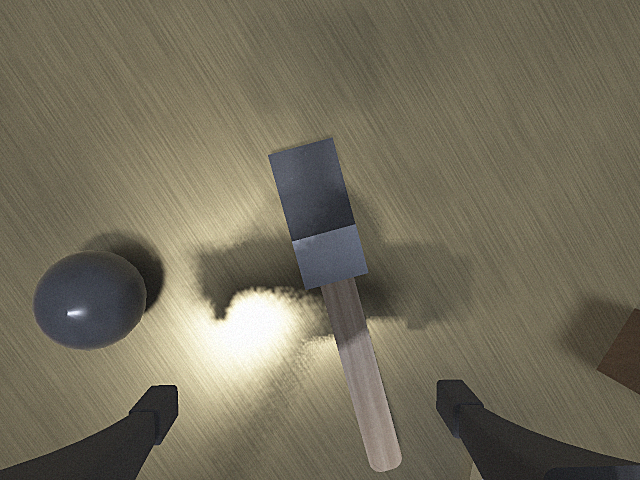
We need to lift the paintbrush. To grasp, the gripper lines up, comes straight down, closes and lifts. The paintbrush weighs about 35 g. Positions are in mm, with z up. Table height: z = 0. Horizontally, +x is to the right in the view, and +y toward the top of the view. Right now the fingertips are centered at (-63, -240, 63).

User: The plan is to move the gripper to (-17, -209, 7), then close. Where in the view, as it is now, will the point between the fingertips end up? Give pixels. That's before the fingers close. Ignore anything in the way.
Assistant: (393, 290)

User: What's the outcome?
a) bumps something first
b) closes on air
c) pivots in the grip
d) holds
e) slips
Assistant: d
